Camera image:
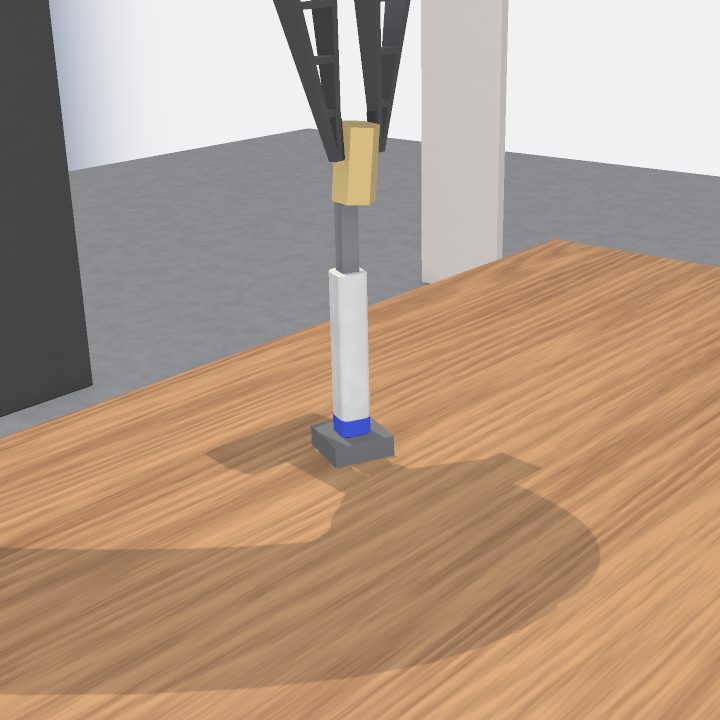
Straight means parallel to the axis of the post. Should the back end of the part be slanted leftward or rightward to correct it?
It should be slanted leftward.

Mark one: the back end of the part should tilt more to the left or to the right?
left

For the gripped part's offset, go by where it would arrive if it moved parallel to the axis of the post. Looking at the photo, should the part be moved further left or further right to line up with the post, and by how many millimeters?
Further left, 4.0 mm
